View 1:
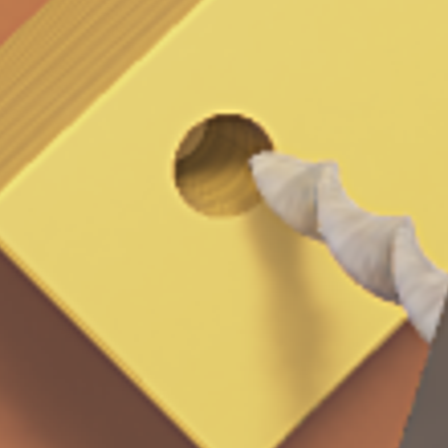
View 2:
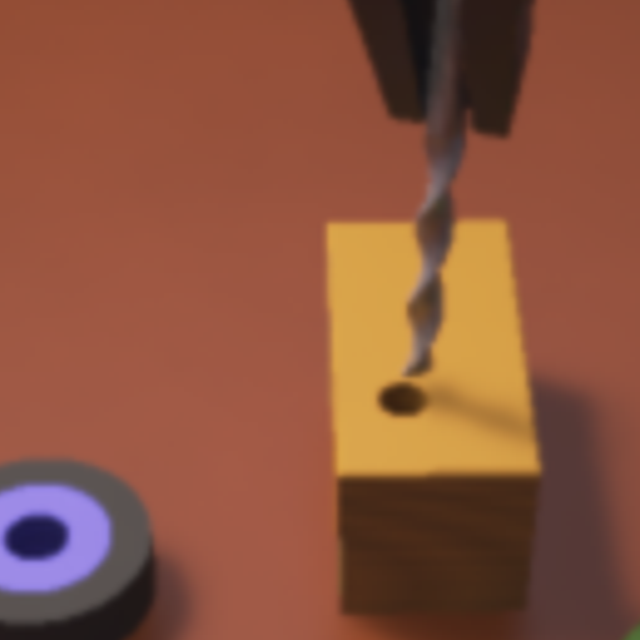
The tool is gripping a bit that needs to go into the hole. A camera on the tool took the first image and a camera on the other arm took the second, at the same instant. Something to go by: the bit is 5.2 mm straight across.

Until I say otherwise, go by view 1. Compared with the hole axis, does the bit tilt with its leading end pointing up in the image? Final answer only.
Yes
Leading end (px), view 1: (285, 171)
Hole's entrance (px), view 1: (225, 166)
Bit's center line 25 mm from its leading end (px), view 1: (427, 284)
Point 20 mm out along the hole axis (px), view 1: (317, 235)
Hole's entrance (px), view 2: (403, 399)
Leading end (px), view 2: (418, 370)
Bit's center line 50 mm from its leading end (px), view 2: (456, 40)
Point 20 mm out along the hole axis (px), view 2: (406, 281)
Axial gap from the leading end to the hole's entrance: 0.31 cm
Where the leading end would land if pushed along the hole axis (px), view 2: (417, 387)
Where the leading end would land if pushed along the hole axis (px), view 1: (271, 162)
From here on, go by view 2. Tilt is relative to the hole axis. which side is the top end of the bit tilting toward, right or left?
right
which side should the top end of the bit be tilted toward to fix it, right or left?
left
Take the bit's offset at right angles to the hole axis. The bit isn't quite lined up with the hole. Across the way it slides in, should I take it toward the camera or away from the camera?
toward
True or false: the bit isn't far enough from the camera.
False
